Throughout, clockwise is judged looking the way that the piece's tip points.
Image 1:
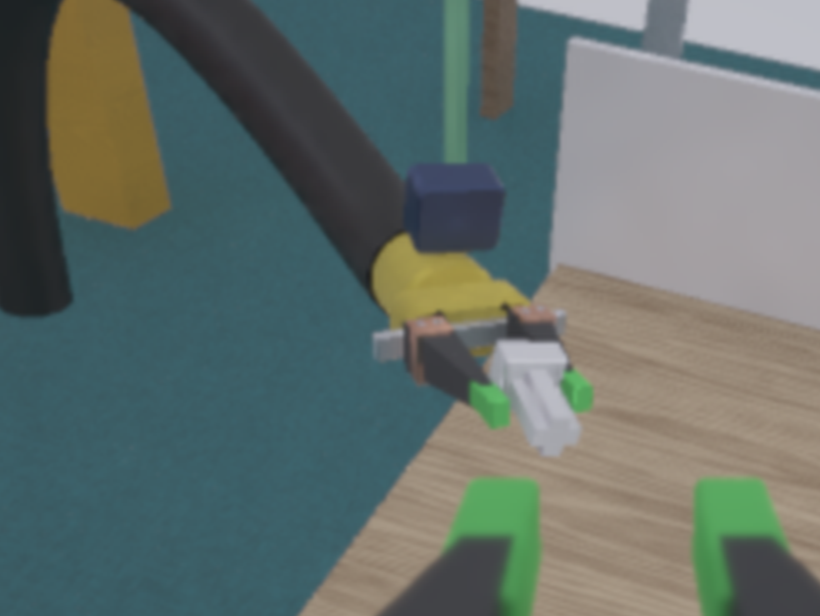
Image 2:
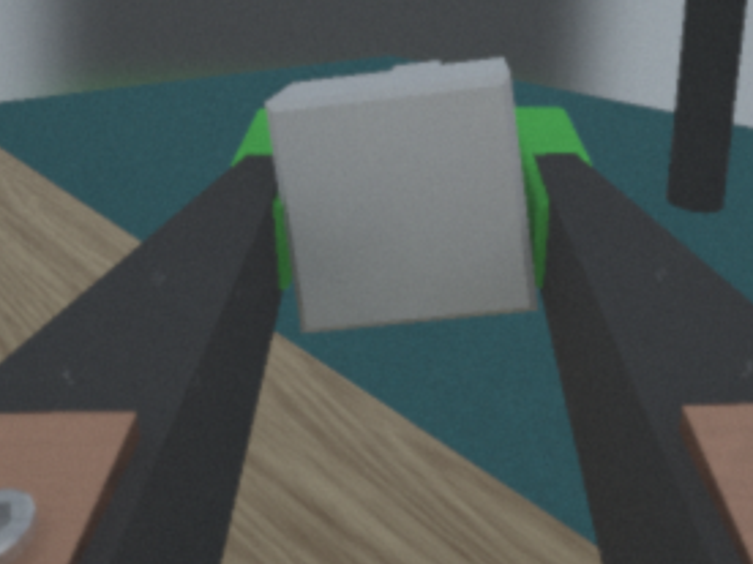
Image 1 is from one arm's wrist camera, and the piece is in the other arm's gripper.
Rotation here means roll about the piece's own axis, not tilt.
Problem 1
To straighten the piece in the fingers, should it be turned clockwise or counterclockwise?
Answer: Clockwise

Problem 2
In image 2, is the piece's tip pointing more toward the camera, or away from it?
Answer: Away
